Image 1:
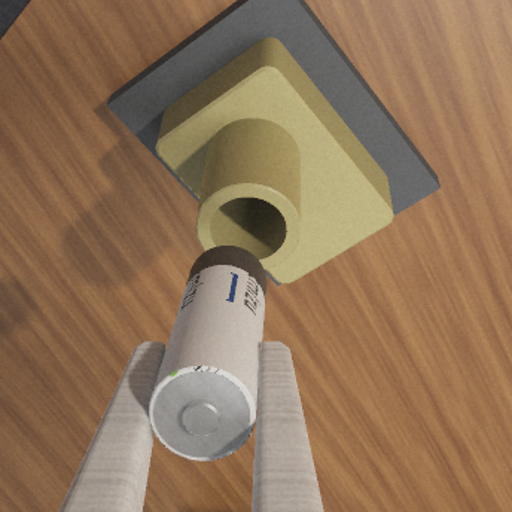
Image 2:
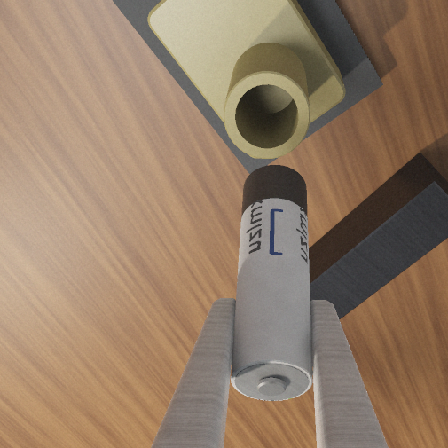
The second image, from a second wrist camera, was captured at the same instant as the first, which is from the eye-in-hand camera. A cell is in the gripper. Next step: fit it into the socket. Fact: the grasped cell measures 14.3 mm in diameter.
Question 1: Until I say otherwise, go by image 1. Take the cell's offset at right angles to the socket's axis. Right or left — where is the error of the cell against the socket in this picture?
Left
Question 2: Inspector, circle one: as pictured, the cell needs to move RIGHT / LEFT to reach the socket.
Right
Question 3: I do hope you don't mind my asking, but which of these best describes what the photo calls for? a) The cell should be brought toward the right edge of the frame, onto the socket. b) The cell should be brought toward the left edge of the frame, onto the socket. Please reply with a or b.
a
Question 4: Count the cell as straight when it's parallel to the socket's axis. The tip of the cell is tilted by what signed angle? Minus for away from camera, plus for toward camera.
-16°
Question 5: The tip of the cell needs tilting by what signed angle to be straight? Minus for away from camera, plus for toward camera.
+16°
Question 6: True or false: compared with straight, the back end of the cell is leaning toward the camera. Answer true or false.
true
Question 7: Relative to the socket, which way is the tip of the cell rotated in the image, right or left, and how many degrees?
Right, 2 degrees
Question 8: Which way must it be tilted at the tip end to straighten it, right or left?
left
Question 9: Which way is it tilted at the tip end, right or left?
right
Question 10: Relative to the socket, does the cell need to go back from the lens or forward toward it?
Back from the lens, 6.5 mm.
